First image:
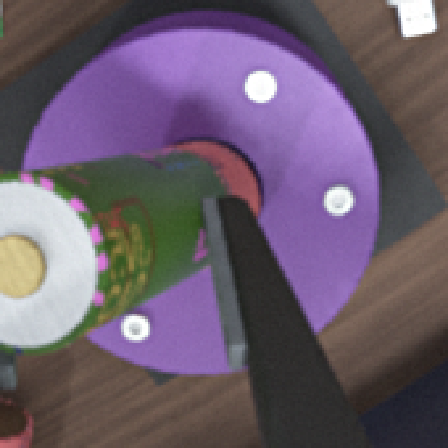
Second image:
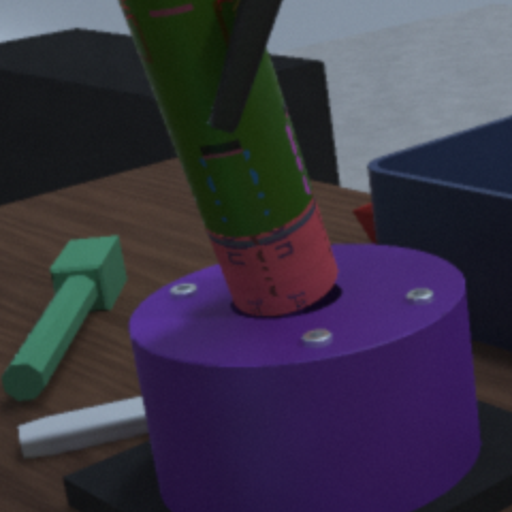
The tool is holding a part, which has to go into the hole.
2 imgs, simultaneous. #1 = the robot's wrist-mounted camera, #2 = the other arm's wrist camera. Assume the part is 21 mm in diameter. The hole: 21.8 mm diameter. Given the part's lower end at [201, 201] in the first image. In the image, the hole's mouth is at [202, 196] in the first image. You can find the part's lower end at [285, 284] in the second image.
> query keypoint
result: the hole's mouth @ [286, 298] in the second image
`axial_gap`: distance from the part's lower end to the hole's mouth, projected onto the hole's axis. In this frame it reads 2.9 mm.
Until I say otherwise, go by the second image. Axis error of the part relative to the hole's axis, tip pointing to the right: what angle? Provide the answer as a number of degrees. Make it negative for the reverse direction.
9
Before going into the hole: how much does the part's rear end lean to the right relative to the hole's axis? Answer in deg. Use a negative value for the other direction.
-9
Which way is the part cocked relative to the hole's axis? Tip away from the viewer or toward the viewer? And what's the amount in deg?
14 degrees away
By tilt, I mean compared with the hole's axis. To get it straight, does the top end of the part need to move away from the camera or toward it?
Away
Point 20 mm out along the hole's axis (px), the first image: [196, 229]
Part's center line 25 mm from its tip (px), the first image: [153, 219]
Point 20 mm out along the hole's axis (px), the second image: [272, 201]
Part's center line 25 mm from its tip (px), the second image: [248, 176]
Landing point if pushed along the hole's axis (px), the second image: [287, 298]
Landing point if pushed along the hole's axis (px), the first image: [202, 197]
